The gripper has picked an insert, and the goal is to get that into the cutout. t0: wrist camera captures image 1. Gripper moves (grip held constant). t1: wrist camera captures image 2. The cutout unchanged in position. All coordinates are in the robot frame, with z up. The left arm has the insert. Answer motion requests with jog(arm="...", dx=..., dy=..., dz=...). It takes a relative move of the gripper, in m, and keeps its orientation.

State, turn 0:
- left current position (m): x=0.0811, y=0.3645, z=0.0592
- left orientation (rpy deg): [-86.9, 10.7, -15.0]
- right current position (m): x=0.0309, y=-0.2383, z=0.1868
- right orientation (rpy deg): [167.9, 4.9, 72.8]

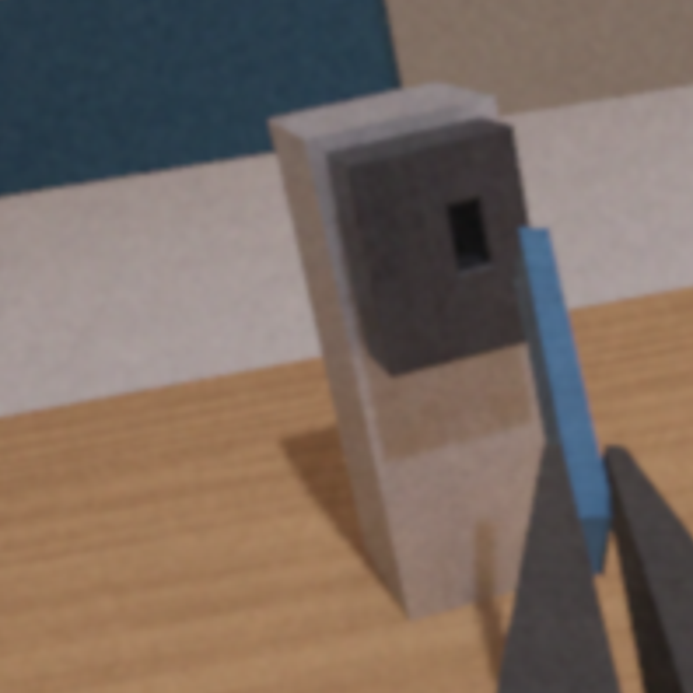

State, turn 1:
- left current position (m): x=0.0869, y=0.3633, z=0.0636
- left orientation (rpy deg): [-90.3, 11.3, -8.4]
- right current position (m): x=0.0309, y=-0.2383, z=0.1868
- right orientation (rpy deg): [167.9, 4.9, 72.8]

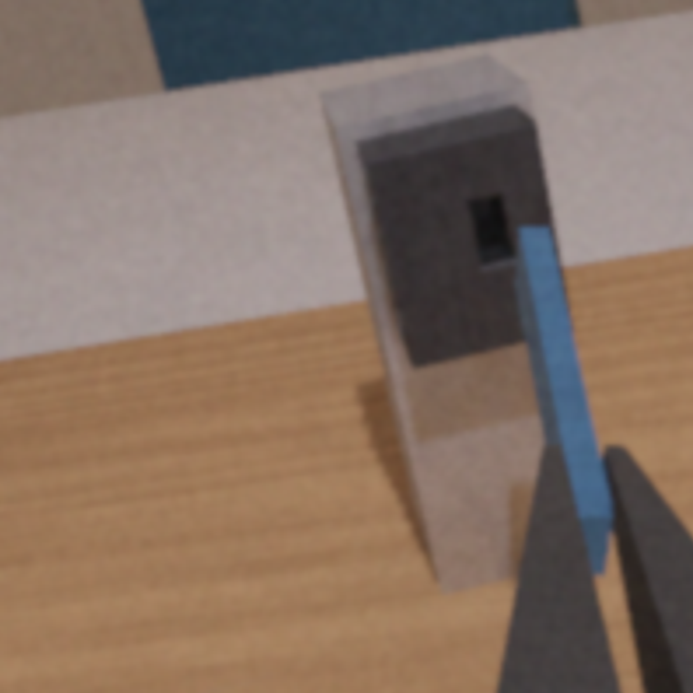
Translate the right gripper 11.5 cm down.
jog(arm="right", dx=0.0000, dy=0.0000, dz=-0.1150)
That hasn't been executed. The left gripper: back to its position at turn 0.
jog(arm="left", dx=-0.0058, dy=0.0012, dz=-0.0044)
